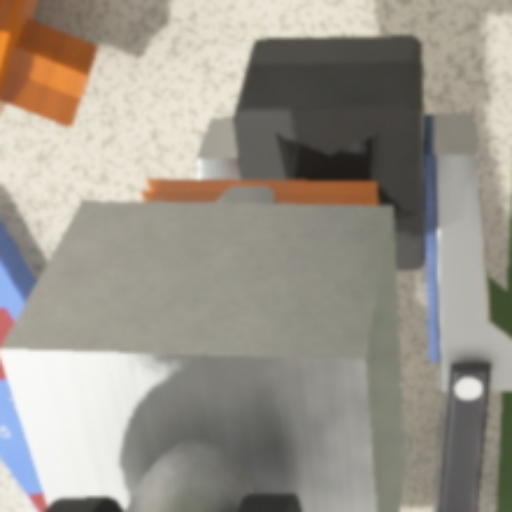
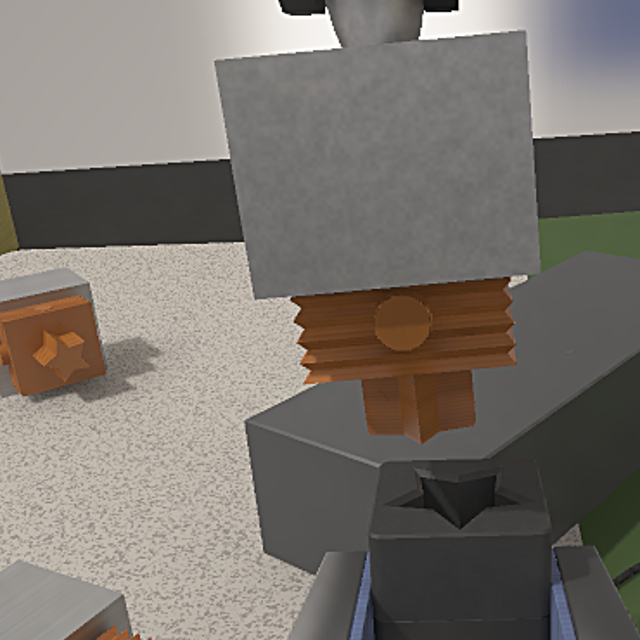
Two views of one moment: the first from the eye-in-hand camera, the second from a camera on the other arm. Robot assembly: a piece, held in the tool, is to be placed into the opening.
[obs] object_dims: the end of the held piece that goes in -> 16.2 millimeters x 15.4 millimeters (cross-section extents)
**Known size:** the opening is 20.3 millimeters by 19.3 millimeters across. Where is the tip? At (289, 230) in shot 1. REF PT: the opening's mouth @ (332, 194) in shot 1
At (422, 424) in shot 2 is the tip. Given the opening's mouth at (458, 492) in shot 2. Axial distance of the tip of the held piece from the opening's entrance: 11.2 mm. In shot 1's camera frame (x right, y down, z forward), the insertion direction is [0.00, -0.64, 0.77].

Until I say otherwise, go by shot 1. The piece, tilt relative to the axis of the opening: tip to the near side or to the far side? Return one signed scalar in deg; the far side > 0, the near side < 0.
-1
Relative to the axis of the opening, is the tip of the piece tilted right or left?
right
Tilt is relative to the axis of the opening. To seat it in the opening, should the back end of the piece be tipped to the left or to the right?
right
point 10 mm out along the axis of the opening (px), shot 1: (328, 230)
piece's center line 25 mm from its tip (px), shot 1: (257, 339)
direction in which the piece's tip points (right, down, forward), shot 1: [0.07, -0.65, 0.76]
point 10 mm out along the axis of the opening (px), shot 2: (457, 432)
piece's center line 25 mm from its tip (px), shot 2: (404, 261)
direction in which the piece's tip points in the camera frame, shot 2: [0.09, 0.93, 0.35]
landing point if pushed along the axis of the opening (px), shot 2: (425, 491)
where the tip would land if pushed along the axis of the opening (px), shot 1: (296, 189)
